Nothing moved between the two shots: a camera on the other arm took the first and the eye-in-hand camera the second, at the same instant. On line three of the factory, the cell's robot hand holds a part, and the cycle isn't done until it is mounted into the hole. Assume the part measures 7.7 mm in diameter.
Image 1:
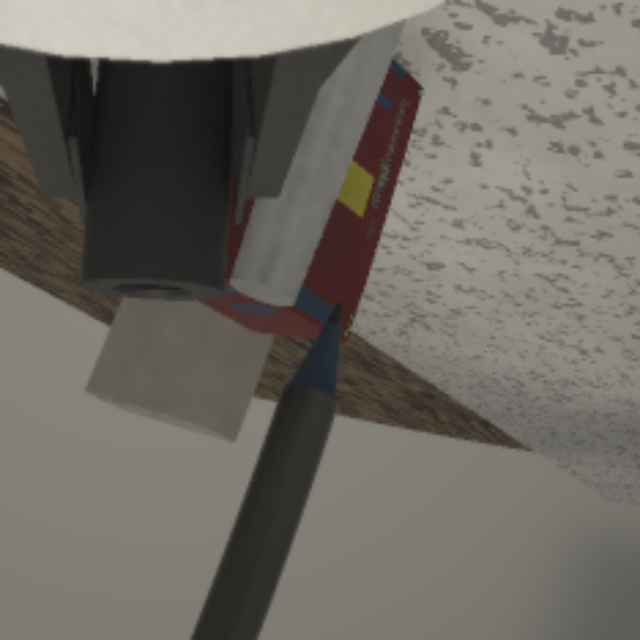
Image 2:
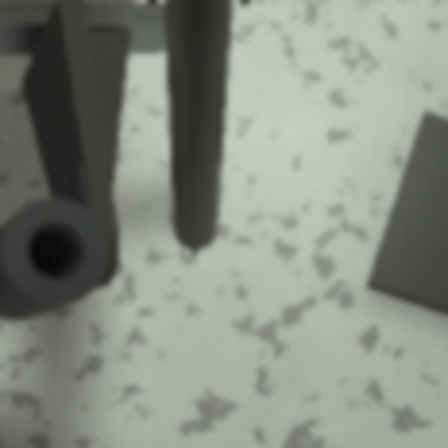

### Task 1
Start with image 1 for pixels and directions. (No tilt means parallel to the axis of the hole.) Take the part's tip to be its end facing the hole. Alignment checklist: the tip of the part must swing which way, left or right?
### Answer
left
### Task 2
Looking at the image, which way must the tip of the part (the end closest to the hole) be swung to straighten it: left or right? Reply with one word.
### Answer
left
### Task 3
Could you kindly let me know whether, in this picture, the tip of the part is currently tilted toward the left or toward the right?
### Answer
The tip is tilted toward the right.
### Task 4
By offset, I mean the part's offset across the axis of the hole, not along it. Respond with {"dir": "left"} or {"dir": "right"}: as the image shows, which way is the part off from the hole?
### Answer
{"dir": "right"}
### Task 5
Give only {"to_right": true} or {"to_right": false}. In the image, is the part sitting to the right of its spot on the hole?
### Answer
{"to_right": true}
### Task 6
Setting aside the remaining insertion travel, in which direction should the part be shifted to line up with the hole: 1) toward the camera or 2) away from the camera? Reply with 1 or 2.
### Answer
1
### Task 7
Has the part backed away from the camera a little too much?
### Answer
Yes
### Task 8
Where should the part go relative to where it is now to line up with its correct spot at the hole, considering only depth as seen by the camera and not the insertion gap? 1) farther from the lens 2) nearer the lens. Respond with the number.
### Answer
2
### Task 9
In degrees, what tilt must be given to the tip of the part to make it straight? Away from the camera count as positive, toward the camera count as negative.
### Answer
-13.6°
